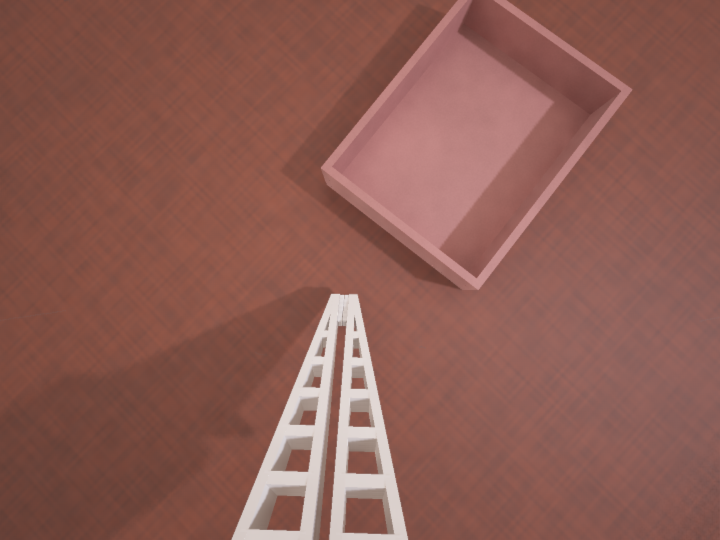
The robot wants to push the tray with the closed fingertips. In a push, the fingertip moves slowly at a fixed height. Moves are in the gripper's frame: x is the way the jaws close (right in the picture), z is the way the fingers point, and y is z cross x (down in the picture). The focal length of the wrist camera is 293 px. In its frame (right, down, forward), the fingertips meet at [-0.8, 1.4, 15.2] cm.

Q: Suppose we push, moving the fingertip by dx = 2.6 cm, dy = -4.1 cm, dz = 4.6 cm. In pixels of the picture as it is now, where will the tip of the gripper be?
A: [396, 182]

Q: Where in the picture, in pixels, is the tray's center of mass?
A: [465, 144]

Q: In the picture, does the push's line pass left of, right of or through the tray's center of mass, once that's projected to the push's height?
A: Left of it

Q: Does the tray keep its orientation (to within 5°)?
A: No.
